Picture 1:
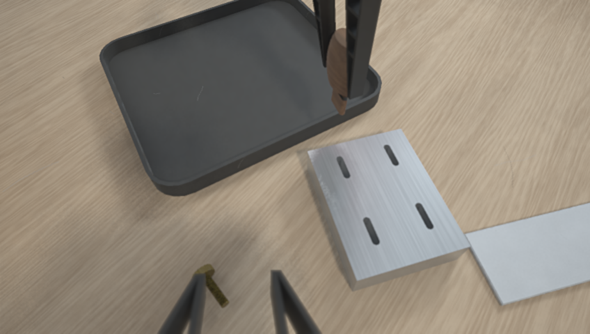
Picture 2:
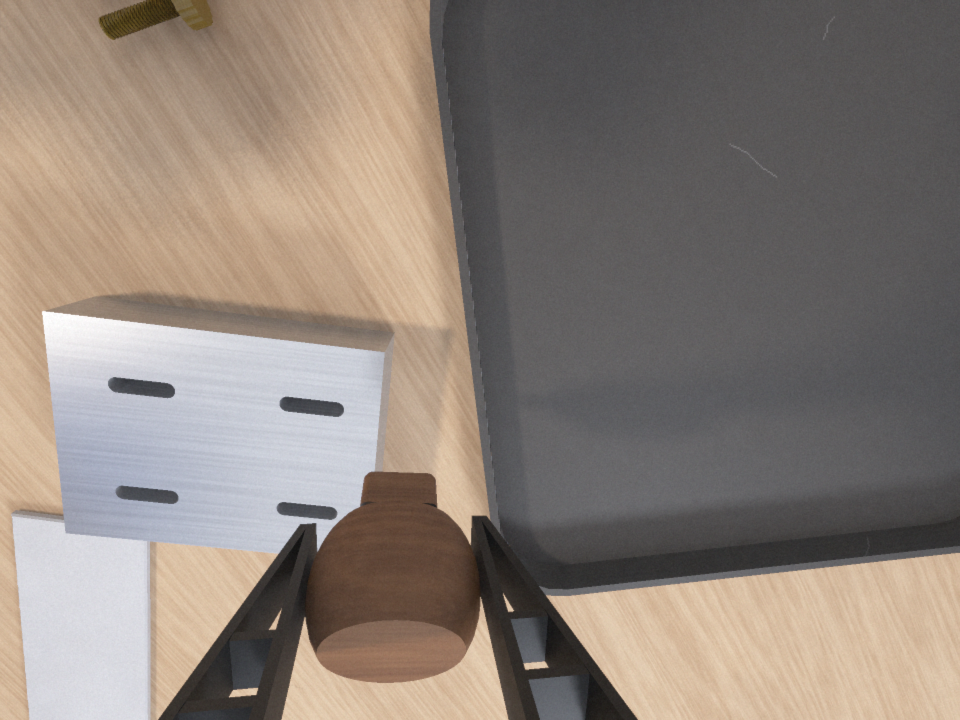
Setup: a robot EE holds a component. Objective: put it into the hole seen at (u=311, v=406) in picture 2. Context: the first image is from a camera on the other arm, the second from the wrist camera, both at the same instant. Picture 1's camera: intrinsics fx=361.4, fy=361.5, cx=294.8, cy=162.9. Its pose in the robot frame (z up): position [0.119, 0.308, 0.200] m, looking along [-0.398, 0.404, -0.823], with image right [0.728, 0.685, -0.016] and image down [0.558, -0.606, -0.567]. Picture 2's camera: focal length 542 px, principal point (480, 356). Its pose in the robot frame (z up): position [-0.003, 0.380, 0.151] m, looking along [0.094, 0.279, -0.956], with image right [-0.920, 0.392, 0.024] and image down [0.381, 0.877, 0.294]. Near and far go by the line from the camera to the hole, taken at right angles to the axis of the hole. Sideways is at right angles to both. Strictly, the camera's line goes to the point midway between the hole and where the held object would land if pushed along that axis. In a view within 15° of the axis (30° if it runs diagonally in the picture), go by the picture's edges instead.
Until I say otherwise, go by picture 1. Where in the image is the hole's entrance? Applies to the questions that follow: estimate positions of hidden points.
(343, 167)

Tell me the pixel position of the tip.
(337, 106)

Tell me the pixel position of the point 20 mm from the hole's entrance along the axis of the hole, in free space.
(346, 146)

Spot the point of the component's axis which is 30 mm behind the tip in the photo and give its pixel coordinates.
(345, 62)

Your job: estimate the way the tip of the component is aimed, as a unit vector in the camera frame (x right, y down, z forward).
[-0.05, 0.66, 0.75]

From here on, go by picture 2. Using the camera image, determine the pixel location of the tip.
(400, 478)

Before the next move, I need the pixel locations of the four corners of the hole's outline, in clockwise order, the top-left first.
(279, 395), (344, 403), (343, 417), (279, 410)

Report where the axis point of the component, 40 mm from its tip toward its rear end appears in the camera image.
(393, 633)

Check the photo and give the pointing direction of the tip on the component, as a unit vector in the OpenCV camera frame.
[-0.11, -0.39, 0.91]

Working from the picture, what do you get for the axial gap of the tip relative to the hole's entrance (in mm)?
24 mm

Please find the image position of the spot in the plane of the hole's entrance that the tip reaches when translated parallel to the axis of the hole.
(411, 431)

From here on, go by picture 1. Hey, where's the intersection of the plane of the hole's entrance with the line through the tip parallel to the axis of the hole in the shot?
(334, 133)

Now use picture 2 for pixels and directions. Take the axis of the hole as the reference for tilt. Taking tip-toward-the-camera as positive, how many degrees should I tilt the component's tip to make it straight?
-3 degrees

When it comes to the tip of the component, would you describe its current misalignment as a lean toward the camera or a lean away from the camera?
Toward

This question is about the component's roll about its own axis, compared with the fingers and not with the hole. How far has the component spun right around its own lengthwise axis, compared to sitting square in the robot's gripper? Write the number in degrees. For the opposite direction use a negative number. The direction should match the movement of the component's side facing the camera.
3
